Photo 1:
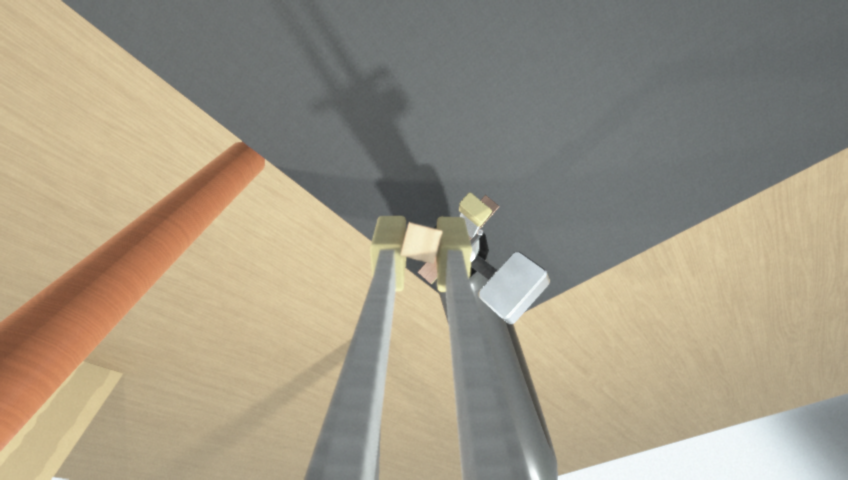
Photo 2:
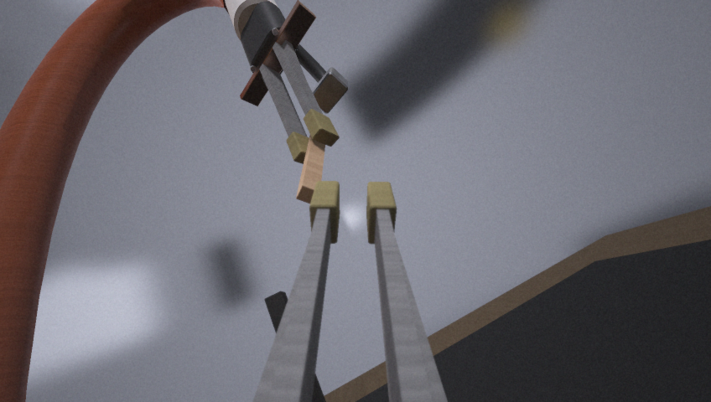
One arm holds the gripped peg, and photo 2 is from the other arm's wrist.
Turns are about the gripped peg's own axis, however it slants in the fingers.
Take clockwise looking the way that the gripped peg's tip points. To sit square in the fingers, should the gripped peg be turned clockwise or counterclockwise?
counterclockwise
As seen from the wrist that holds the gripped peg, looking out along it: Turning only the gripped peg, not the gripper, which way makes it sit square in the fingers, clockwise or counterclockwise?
counterclockwise
